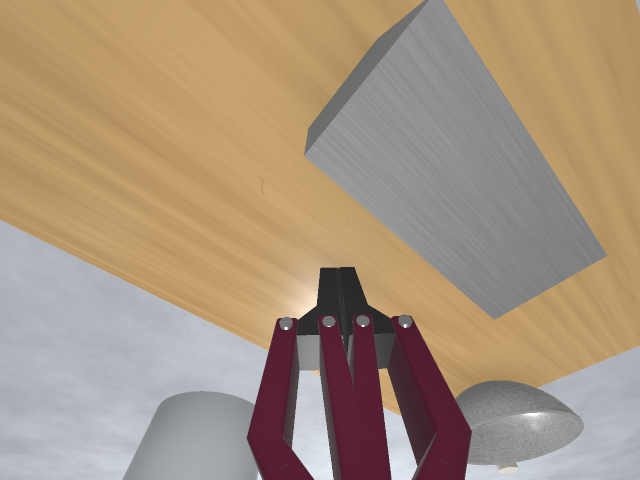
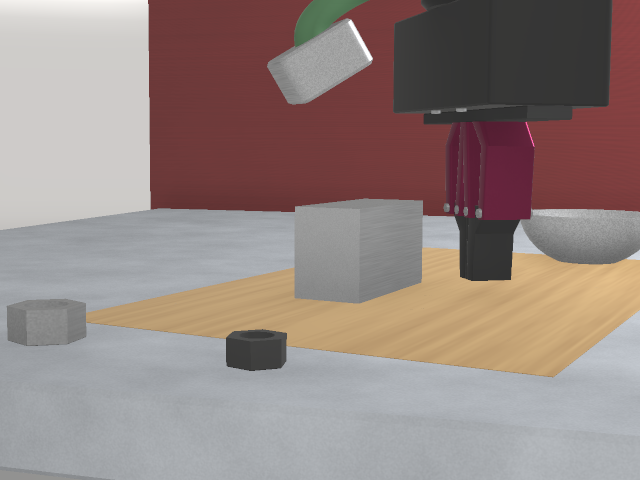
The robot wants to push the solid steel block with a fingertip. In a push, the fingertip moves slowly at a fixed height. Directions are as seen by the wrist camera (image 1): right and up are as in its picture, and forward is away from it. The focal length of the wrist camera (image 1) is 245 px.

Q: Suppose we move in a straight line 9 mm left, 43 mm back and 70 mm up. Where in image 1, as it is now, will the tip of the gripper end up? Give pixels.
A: (317, 91)

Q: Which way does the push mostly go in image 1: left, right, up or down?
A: up

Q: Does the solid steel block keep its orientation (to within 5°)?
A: No
